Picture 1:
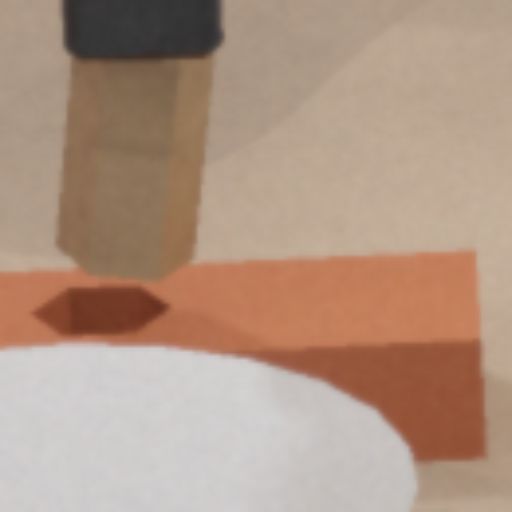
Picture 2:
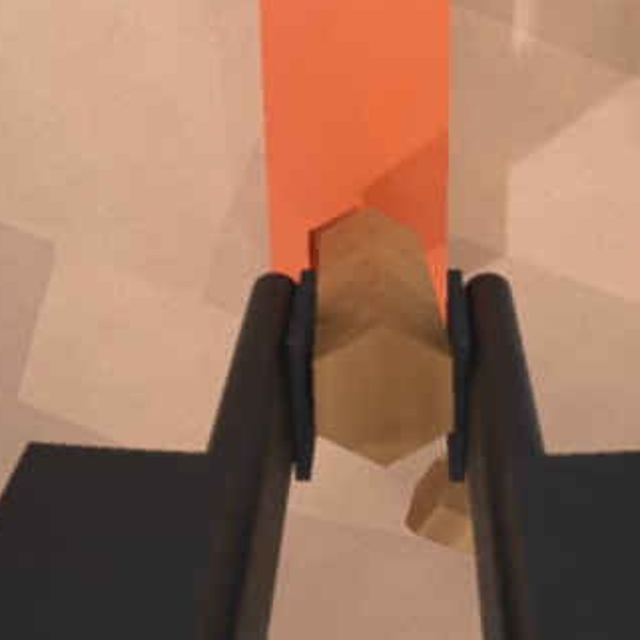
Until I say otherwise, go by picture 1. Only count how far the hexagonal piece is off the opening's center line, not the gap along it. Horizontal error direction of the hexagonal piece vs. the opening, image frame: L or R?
R
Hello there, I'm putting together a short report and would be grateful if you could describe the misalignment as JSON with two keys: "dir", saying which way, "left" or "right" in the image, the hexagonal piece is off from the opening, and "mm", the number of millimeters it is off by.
{"dir": "right", "mm": 3.2}
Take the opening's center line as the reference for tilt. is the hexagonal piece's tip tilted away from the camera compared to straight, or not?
yes
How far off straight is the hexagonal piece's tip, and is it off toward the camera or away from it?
4°, away from the camera
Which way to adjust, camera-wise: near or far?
Far.
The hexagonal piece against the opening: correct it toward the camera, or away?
away
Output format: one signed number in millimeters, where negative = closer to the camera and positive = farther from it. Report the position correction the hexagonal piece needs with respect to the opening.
2.5
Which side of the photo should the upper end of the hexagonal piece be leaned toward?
The left.
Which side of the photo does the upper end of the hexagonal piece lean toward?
The right.
